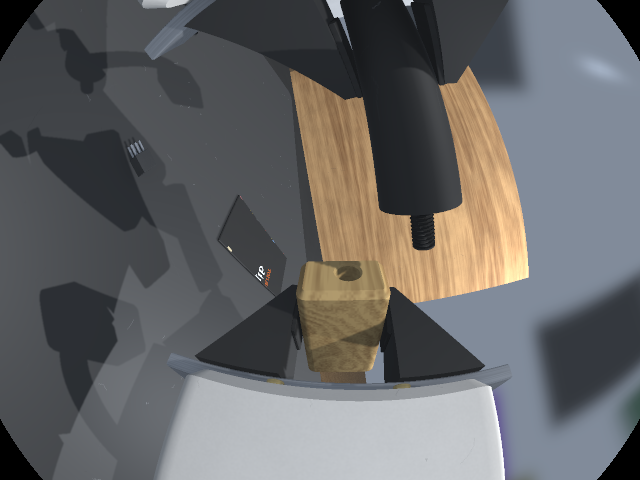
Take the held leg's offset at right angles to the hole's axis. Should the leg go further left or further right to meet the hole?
left
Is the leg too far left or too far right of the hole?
right
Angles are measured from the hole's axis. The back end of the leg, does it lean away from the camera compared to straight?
Yes
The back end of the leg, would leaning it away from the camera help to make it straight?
No
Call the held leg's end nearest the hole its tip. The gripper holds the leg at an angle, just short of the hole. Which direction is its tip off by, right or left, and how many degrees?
Right, 13 degrees
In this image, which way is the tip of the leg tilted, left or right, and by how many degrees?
Right, 13 degrees
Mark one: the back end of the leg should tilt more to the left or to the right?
right
